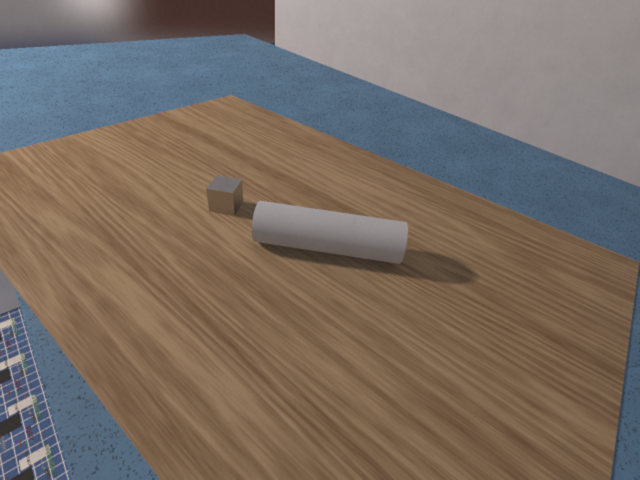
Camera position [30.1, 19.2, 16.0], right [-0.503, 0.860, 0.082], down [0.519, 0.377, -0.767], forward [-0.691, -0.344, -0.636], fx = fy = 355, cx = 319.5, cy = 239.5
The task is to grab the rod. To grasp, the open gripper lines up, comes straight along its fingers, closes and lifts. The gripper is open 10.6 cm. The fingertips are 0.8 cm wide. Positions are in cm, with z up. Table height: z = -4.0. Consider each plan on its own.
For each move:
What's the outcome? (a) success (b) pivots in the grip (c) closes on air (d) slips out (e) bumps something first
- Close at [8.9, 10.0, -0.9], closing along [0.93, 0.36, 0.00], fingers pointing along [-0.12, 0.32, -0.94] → d
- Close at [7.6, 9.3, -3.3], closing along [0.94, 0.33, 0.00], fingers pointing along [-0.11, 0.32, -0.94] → a
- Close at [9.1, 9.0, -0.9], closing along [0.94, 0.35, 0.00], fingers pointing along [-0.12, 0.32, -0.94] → d
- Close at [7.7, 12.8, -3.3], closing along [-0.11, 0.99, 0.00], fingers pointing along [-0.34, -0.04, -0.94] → e
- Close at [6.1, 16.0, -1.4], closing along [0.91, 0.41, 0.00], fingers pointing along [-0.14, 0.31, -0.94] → c
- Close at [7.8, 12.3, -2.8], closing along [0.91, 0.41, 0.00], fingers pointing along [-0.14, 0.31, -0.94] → a
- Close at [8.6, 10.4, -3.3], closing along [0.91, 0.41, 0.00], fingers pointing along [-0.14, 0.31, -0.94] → a
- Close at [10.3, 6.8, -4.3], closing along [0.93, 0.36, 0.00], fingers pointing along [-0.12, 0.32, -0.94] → e
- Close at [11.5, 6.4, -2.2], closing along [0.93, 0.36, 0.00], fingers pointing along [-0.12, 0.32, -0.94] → a
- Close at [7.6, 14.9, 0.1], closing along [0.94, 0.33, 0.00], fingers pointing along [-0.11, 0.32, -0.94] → c
